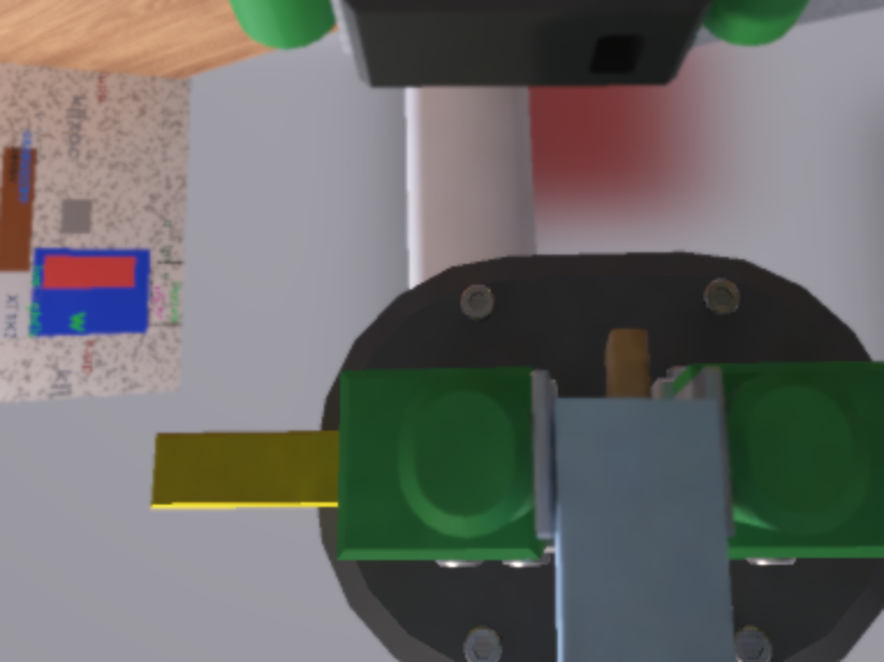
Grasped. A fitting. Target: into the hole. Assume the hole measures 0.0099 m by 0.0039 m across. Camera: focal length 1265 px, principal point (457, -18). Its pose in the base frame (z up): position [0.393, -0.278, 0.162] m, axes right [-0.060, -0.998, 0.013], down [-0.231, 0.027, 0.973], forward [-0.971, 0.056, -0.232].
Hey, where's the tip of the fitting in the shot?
(625, 339)
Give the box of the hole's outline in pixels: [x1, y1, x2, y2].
[587, 34, 648, 74]
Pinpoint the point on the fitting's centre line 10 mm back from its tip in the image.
(631, 480)
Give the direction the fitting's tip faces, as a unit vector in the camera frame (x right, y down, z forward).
[0.01, -0.90, 0.43]
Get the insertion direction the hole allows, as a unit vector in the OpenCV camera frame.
[0.00, -0.92, 0.38]
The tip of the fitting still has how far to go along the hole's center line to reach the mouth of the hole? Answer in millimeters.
22 mm
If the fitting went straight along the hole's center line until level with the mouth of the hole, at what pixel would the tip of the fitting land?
(610, 62)
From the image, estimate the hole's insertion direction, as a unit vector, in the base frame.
[-0.16, 0.00, -0.99]
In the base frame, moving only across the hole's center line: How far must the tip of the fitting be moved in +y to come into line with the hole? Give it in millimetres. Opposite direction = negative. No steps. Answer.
0
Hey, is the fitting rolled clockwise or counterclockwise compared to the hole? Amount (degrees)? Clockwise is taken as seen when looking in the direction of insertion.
3 degrees counterclockwise
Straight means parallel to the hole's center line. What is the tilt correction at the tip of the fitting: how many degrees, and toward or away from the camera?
3° toward the camera
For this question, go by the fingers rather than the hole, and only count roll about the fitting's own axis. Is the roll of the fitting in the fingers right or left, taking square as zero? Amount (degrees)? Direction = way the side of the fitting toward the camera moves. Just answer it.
2 degrees right
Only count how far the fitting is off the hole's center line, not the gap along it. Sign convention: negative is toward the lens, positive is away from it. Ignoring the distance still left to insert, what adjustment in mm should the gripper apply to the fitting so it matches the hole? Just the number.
-2
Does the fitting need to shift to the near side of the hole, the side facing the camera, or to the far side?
near
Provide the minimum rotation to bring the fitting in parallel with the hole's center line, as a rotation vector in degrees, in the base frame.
[1, -3, 0]
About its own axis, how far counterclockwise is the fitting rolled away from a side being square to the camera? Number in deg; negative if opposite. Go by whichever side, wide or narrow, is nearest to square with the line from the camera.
-4
